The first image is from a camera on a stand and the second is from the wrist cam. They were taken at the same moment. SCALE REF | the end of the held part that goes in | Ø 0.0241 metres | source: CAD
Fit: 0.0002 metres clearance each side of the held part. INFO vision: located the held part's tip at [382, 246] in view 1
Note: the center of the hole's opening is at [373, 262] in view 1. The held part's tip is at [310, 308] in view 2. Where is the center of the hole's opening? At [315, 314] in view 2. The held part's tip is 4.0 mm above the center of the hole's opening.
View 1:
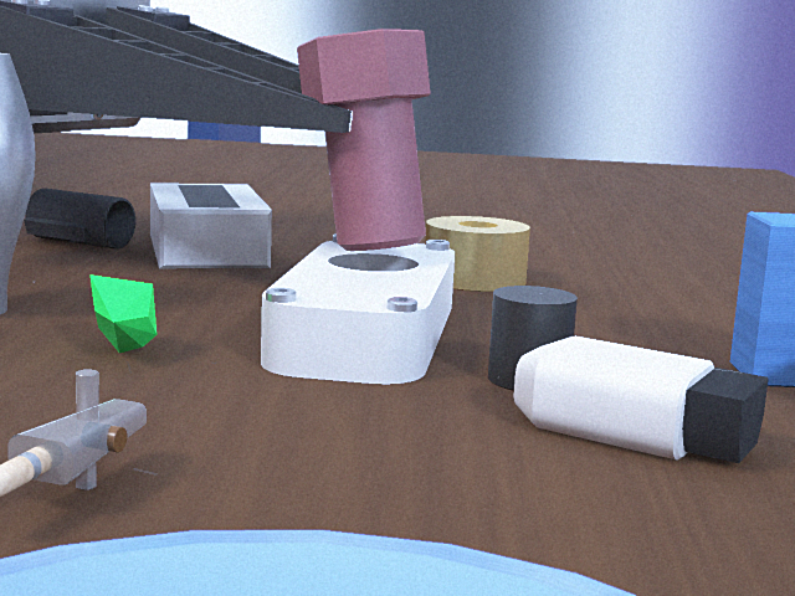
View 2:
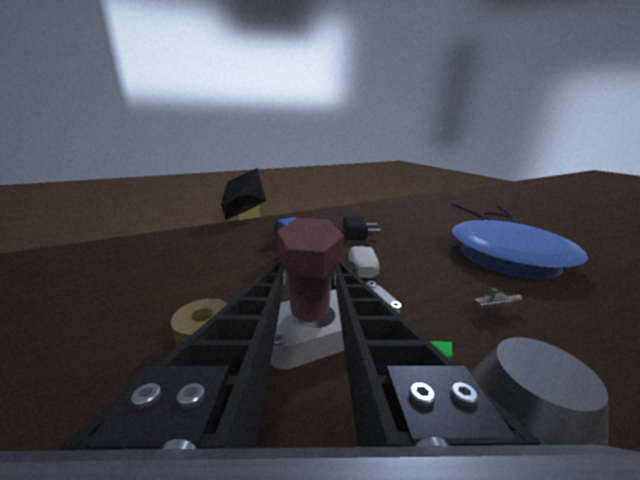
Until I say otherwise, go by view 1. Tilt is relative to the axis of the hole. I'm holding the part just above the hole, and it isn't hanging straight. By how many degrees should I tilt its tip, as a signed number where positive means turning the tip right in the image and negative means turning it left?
-9°
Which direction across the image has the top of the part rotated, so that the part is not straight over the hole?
Left
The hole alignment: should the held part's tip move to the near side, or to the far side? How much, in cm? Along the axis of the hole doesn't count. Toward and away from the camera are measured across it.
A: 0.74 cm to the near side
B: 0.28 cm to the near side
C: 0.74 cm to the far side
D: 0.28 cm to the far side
B
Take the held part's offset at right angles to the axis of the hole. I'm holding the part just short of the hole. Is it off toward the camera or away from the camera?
It's off away from the camera.
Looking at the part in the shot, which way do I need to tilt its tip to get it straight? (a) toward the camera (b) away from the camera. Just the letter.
b
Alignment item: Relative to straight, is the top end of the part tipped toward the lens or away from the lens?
The top end is tipped 6° away from the lens.
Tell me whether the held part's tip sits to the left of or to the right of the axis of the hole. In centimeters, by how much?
0.22 cm right
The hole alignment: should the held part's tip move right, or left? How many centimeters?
0.22 cm left
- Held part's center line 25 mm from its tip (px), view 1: [372, 153]
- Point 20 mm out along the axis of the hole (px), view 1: [376, 188]
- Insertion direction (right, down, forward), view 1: [-0.05, 0.97, 0.22]
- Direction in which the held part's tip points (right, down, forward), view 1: [0.11, 0.99, 0.12]
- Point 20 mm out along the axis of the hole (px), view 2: [316, 287]
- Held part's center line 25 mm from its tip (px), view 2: [310, 278]
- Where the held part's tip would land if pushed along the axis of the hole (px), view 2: [310, 314]
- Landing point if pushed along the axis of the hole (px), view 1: [381, 260]
